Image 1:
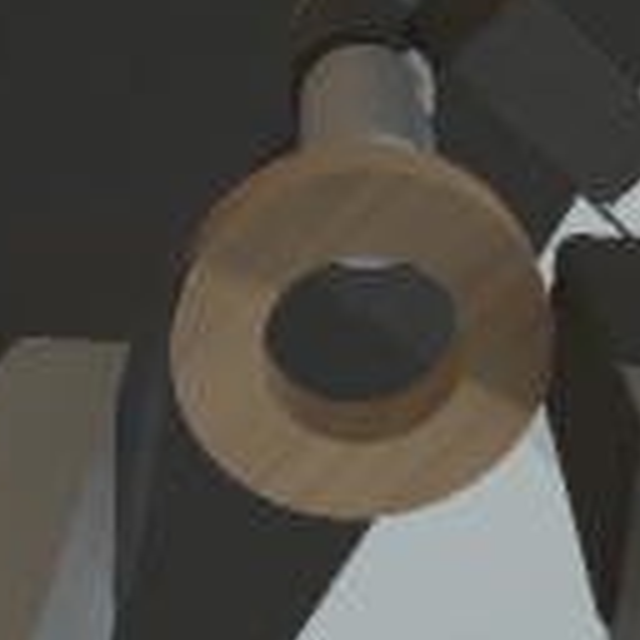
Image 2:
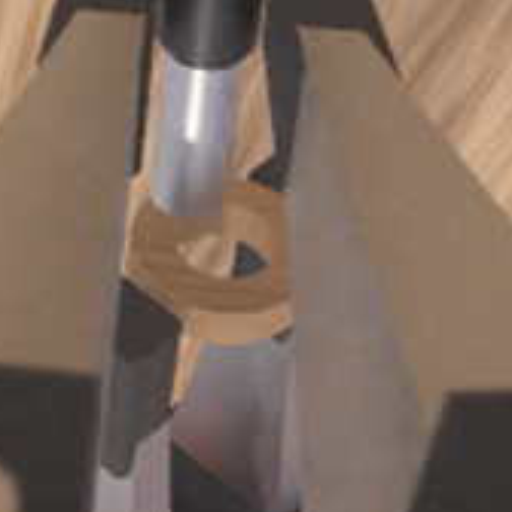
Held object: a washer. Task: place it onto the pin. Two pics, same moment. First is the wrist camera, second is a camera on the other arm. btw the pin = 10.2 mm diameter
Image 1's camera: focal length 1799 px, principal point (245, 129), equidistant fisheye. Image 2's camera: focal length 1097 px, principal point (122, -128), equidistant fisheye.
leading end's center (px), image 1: (357, 315)
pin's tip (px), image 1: (370, 205)
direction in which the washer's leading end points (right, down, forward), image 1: [-0.01, -0.30, 0.95]
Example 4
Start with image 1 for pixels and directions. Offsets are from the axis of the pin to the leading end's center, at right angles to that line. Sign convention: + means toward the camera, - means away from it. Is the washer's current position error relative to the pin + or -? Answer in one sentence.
The error is -.
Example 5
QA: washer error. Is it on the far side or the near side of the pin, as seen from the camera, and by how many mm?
Far side, 6.7 mm
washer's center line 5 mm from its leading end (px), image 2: (221, 265)
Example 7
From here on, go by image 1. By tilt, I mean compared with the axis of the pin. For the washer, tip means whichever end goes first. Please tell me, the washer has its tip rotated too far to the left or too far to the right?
Too far to the left.
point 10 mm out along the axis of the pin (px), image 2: (181, 245)
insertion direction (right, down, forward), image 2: [0.05, -0.87, -0.49]
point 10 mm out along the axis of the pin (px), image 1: (374, 257)
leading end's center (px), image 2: (226, 239)
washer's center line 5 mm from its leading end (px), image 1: (362, 344)
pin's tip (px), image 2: (187, 196)
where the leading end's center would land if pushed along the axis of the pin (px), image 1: (356, 295)
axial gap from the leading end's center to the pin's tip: 3.5 mm
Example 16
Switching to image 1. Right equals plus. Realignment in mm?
1.4 mm
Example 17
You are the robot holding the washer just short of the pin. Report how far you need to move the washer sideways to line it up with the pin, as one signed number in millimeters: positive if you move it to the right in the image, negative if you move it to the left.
+1.4 mm
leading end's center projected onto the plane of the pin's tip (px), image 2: (229, 222)
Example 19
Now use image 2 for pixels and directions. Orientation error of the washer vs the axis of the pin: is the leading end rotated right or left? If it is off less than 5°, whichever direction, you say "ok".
ok
